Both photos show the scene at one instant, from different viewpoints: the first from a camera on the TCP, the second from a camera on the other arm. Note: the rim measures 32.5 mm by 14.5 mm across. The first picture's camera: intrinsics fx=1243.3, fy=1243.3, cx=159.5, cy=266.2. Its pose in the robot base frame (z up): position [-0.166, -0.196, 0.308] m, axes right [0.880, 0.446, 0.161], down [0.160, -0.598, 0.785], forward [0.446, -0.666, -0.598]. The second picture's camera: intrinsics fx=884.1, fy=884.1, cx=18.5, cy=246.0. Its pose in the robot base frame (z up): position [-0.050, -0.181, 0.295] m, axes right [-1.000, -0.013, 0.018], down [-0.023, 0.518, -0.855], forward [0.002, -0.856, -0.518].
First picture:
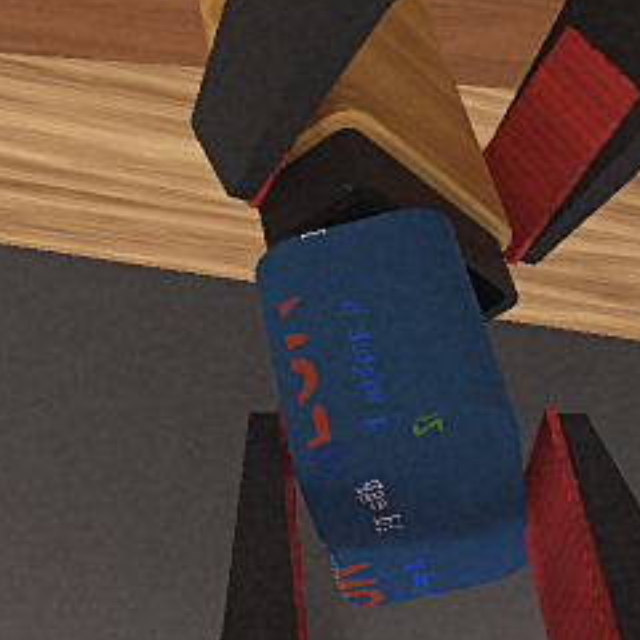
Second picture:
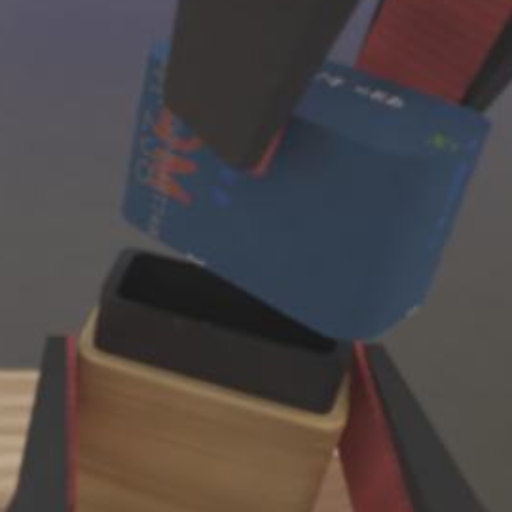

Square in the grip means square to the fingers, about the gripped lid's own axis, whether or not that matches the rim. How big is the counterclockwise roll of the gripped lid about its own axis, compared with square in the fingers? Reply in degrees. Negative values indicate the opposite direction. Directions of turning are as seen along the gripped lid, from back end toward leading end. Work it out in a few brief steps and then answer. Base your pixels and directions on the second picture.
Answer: Across its leading end, its midline runs from (154, 192) to (398, 323)
Square in the fingers, that would run from (179, 185) to (371, 335)
So it's rolled about 15° counterclockwise
=> 15
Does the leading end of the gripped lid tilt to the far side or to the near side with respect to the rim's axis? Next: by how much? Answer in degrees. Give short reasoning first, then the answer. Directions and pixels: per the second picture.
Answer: If it were straight, the gripped lid would be seen about 61° from end-on
It's seen about 61° from end-on
Its back end leans 61 - 61 = 0°
=> 0°
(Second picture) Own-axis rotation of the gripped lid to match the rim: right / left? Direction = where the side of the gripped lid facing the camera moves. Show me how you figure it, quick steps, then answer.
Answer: Across its leading end, its midline runs from (154, 192) to (398, 323)
Matched to the rim, that would run from (123, 216) to (417, 288)
So it's rolled about 28° left
=> Right
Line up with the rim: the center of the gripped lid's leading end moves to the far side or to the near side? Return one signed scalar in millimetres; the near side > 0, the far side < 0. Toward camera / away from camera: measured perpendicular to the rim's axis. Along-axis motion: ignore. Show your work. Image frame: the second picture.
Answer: The second picture: leading end at (263, 251), rim at (228, 299)
The first picture: leading end at (371, 328), rim at (398, 277)
Let g be the gap along the axis, d the offset away from the second picture's camera, and s the offset to the right in the second picture
s ≈ 2.9 mm
In the second picture it looks 7.4 mm out along the axis: 0.84 g + 0.54 d - 0.01 s = 7.4
In the first picture it looks -4.5 mm across the axis (right is positive): -0.9 d - 0.44 s = -4.5
Solving: g = 6.5 mm, d = 3.6 mm
=> 3.6
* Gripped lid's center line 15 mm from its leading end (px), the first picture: (402, 444)
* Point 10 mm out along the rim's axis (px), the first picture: (419, 347)
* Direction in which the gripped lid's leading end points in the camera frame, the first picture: [-0.11, -0.77, 0.63]
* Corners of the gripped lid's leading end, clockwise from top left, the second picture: (105, 211), (198, 175), (438, 294), (352, 354)
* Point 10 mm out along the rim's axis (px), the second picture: (244, 235)
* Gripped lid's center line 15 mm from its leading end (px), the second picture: (291, 148)
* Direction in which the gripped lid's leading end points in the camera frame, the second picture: [-0.08, 0.85, 0.52]
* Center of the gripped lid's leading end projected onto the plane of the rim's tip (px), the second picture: (253, 291)
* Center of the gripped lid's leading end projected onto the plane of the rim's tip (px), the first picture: (358, 282)
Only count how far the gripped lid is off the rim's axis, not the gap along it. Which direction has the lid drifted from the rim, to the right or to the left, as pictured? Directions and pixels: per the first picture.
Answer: It has drifted to the left.
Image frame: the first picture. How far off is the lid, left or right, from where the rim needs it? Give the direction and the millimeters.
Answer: 4.5 mm left
